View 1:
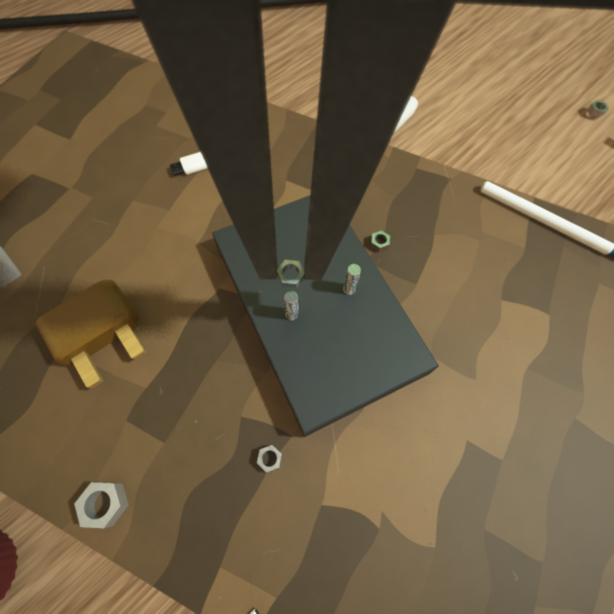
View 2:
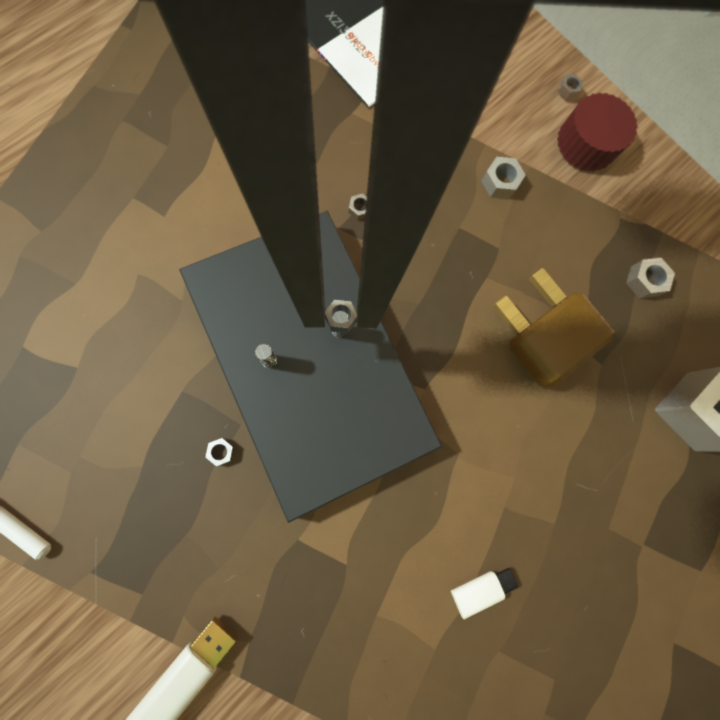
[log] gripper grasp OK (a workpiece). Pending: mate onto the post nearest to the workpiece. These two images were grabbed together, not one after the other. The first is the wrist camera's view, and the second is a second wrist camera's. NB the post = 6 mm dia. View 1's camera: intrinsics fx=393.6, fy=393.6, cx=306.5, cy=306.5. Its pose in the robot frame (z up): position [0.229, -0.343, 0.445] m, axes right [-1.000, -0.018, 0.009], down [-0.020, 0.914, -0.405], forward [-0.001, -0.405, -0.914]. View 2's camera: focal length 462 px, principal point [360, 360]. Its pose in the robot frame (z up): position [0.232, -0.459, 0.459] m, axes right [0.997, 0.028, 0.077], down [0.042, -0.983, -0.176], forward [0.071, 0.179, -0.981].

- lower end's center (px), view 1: [290, 276]
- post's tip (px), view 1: [291, 296]
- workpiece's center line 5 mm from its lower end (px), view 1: [290, 271]
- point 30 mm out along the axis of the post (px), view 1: [288, 260]
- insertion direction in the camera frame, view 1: [-0.01, 0.40, 0.91]
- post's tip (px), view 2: [340, 318]
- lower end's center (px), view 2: [341, 319]
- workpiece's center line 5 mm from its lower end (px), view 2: [341, 313]
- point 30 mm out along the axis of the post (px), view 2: [344, 292]
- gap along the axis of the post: 11.2 mm
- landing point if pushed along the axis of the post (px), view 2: [339, 327]
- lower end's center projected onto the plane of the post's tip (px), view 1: [291, 289]
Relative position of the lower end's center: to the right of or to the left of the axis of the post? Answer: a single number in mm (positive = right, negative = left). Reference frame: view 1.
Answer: +0.4
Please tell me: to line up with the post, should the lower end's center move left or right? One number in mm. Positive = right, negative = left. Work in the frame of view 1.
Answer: -0.4
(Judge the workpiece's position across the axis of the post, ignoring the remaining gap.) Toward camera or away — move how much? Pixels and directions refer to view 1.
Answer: 3.5 mm toward the camera.
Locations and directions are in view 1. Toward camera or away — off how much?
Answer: 3.5 mm away from the camera.
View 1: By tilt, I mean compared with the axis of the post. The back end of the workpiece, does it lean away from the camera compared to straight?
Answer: No
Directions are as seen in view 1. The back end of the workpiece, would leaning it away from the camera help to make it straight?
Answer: Yes
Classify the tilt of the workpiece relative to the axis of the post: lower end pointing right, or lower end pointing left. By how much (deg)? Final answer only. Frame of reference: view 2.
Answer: right, 2°
